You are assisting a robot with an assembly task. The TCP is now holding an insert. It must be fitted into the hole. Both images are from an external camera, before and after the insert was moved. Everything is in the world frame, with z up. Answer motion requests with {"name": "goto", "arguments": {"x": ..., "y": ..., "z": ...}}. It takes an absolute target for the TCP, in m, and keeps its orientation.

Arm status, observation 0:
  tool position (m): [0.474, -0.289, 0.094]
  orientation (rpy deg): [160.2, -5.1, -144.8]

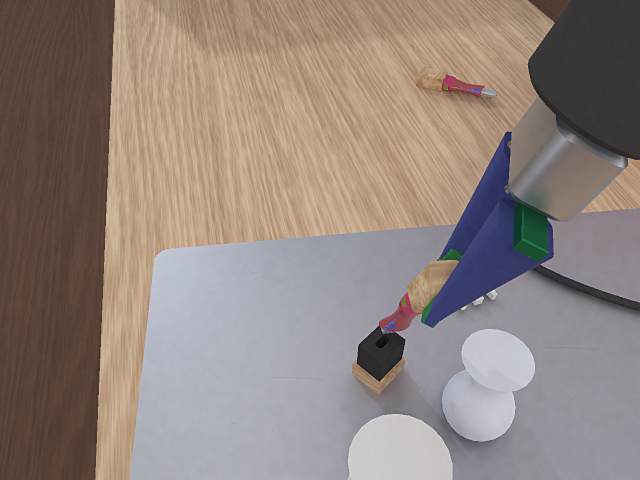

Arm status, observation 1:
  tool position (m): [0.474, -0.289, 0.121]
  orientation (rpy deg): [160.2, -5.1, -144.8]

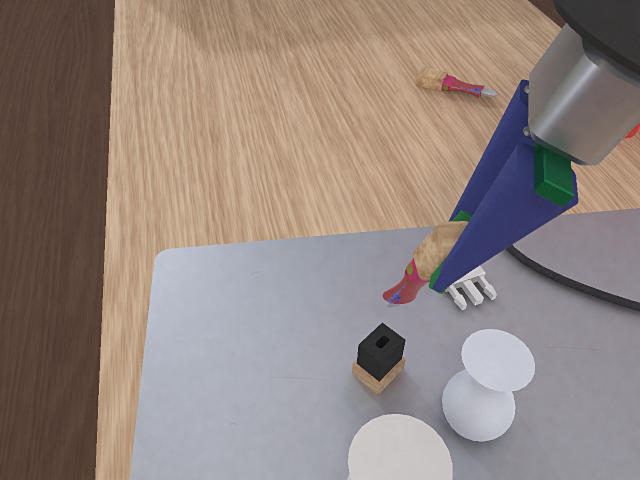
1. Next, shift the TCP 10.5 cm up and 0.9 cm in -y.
{"name": "goto", "arguments": {"x": 0.474, "y": -0.298, "z": 0.226}}
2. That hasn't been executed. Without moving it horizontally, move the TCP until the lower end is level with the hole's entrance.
{"name": "goto", "arguments": {"x": 0.474, "y": -0.289, "z": 0.093}}
